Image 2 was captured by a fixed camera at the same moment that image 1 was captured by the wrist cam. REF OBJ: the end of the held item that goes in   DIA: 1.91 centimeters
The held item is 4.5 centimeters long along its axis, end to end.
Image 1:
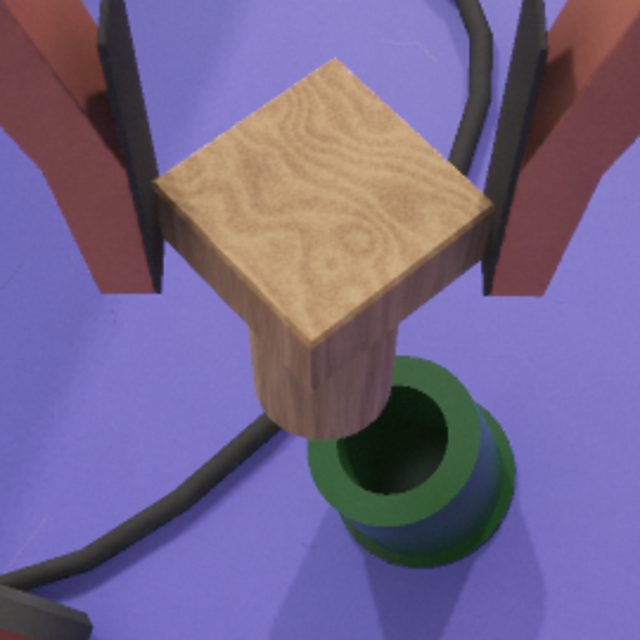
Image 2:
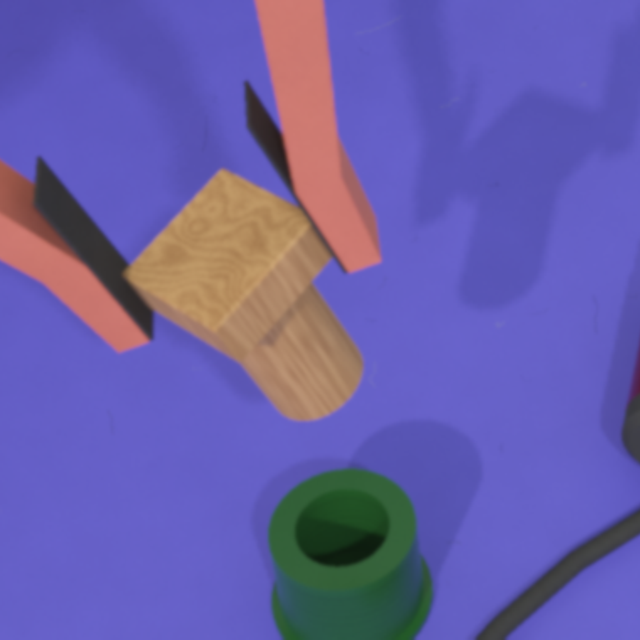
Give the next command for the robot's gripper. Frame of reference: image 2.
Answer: Swing the held item's top 18.1° to the right and 4.3° away from the viewer, pivoting on its tip. Shift the held item 4.4 mm toward the viewer. Then push it straight in.
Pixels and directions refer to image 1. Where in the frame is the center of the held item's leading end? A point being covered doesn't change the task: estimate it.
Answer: (322, 383)
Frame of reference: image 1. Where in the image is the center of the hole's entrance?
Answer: (391, 439)
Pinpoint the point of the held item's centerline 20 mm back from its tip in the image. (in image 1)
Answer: (323, 310)
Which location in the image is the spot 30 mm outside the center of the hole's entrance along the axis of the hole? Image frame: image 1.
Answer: (339, 376)
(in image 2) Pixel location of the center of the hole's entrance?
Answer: (342, 527)
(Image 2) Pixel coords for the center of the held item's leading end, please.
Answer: (321, 382)
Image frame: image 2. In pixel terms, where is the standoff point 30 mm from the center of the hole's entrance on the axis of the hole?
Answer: (327, 430)
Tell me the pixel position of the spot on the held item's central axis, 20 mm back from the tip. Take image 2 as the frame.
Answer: (277, 324)
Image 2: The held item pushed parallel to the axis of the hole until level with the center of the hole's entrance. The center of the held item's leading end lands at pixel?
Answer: (340, 510)
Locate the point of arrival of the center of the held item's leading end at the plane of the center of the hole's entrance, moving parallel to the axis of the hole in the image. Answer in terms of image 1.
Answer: (393, 464)
